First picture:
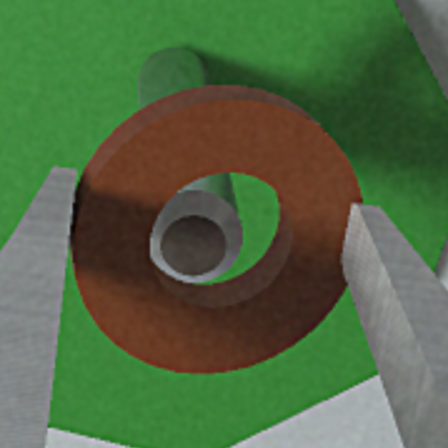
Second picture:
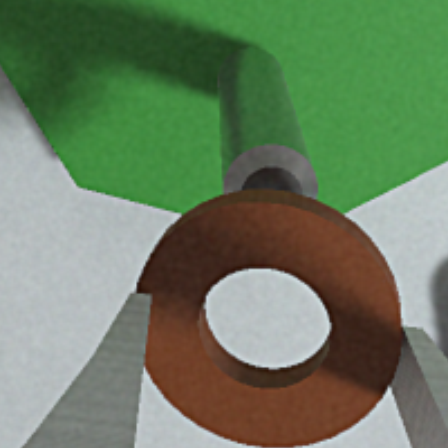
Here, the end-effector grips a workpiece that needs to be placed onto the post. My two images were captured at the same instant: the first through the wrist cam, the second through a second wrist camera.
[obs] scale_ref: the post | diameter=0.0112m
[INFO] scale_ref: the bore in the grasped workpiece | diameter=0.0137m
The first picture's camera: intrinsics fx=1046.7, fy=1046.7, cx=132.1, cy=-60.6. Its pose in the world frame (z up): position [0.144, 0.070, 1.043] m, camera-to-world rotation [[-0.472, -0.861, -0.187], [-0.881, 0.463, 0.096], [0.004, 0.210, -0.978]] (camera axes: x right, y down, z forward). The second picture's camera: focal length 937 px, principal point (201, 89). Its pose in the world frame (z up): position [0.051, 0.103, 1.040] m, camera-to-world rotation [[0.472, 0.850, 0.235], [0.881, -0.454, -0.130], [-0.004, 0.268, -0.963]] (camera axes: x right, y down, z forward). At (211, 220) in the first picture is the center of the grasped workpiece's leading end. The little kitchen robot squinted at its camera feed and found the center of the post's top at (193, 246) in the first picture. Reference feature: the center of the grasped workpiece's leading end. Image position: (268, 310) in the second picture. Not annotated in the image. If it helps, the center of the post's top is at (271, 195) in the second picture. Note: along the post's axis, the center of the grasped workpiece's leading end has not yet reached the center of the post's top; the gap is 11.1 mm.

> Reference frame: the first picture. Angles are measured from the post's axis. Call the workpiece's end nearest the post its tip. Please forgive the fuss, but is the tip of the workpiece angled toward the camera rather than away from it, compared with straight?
Yes
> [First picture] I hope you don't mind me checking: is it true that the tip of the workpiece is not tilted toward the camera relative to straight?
No
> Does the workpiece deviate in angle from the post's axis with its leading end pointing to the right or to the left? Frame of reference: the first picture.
left
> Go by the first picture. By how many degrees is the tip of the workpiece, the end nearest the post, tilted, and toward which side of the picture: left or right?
10° to the left
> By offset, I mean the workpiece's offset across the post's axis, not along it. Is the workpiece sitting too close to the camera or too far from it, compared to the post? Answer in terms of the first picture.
Too close
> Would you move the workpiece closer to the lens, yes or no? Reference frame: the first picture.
No
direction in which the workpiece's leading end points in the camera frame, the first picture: [-0.18, -0.22, 0.96]
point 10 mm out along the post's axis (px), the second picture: (277, 231)
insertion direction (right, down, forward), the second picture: [0.00, -0.27, 0.96]
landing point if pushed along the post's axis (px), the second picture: (262, 264)
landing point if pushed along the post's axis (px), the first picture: (203, 171)
